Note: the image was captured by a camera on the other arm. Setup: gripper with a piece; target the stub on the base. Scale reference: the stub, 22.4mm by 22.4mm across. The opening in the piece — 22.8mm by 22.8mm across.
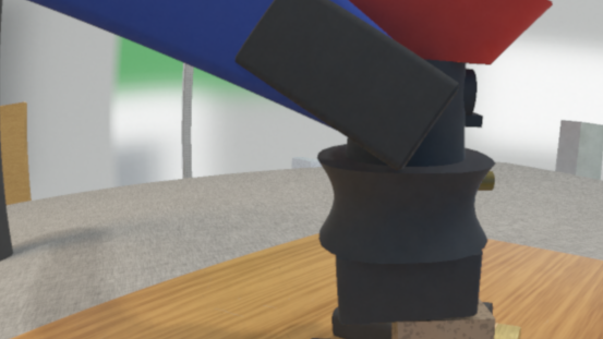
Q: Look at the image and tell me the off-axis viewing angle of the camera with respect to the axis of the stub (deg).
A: 72°

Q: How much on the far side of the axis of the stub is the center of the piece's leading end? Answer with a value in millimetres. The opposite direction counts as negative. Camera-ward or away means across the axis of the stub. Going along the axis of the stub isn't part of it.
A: +2.2

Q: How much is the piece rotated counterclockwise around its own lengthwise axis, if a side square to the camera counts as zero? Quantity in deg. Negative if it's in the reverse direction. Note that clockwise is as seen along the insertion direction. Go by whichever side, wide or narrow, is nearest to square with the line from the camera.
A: +8

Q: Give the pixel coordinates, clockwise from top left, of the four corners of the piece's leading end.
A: (337, 266), (449, 261), (480, 316), (339, 326)

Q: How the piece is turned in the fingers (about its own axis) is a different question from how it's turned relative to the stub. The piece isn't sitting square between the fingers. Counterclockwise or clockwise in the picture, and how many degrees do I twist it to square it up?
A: Clockwise, 11°

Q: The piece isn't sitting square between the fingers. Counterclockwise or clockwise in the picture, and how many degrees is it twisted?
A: Counterclockwise, 11°

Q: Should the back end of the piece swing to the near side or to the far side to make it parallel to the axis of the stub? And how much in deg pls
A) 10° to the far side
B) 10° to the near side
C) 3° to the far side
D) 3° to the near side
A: A

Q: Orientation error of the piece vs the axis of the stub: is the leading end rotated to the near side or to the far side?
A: far side

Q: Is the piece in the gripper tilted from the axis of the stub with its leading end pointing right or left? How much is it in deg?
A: left, 1°

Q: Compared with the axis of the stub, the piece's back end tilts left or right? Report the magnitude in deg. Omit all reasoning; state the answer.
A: right, 1°

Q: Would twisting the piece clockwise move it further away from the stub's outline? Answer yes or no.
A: No

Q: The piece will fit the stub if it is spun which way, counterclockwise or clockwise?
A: clockwise

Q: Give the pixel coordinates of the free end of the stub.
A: (439, 305)

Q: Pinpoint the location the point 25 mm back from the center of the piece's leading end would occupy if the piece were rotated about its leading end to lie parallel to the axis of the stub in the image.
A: (403, 188)

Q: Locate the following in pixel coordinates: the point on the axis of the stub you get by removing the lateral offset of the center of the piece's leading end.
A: (439, 292)

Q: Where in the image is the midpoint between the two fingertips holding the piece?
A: (429, 134)

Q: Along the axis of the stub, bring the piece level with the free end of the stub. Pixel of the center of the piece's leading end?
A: (401, 302)

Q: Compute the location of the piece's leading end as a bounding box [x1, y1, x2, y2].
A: [337, 261, 480, 326]

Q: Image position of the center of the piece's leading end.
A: (401, 289)

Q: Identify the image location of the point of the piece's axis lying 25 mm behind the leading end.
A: (403, 191)
